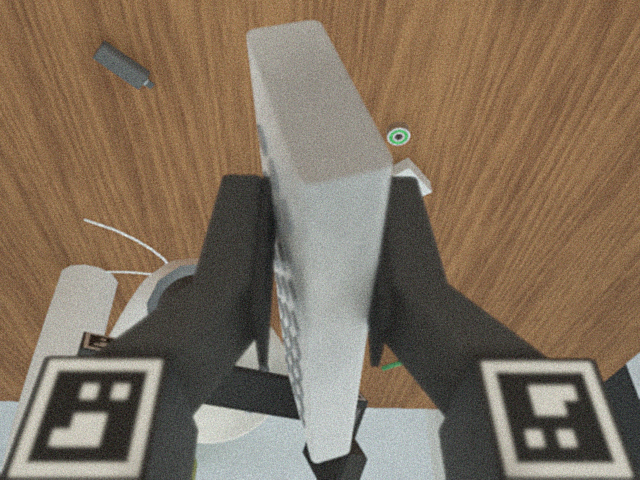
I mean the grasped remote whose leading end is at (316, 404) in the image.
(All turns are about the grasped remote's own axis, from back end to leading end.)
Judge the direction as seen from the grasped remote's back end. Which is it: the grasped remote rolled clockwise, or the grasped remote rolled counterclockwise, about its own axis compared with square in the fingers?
counterclockwise
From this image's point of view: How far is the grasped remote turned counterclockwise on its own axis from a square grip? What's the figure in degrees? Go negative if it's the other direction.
+16
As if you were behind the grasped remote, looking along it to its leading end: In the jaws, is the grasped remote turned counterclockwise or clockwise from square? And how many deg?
counterclockwise, 16°
